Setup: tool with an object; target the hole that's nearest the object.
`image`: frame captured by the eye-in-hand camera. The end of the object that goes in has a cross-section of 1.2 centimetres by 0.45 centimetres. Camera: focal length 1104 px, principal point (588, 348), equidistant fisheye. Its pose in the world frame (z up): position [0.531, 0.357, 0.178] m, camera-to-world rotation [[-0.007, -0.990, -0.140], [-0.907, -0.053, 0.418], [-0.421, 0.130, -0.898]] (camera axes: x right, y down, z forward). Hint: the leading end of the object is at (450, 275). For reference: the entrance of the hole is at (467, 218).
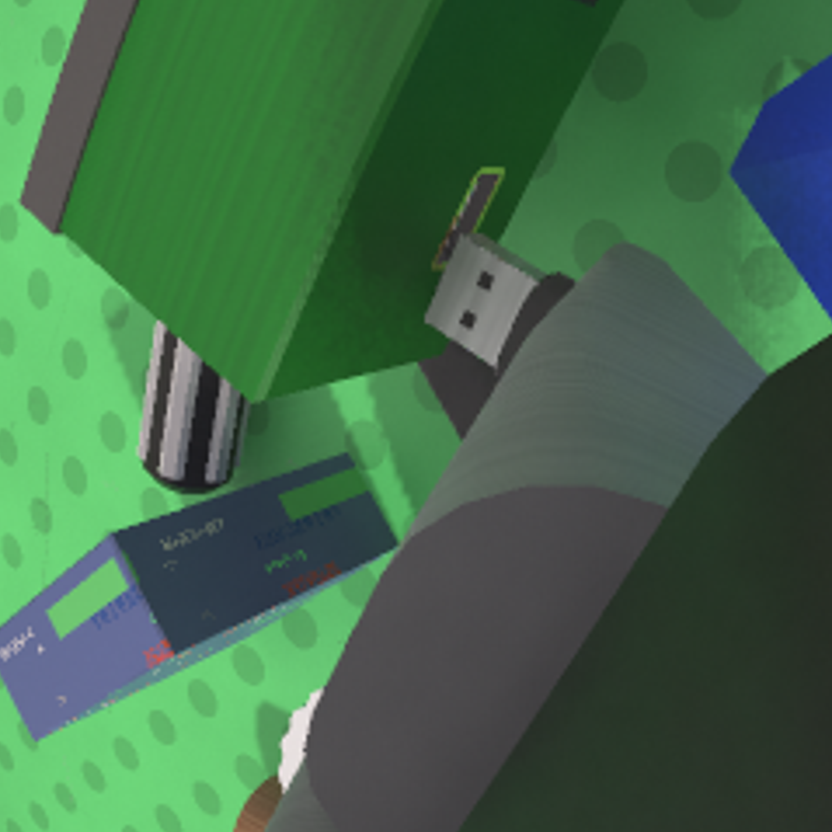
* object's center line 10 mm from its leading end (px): (514, 316)
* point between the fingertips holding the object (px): (588, 351)
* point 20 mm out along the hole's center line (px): (599, 308)
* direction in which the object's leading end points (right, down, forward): [-0.81, -0.51, 0.30]
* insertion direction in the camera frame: [-0.78, -0.55, 0.29]
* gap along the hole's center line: 1 mm
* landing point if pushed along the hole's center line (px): (441, 269)
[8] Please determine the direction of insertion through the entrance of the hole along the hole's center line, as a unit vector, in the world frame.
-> [0.51, 0.86, 0.00]
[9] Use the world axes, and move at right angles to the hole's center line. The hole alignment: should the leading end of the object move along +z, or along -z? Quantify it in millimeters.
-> 0 mm
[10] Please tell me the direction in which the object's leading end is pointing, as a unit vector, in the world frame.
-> [0.47, 0.88, 0.00]
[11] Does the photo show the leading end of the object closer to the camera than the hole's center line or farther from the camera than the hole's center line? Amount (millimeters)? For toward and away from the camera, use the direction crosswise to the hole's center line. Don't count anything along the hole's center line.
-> farther, 2 mm
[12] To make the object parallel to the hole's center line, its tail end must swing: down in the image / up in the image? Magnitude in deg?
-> down, 3 degrees
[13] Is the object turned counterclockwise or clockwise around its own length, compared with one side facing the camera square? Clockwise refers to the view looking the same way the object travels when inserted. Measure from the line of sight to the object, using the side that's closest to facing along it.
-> counterclockwise
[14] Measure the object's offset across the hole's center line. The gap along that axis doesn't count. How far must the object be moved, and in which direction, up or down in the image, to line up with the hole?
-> 7 mm up
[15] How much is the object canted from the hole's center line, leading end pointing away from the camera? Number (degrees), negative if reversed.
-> 1
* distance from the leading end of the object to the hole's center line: 7 mm
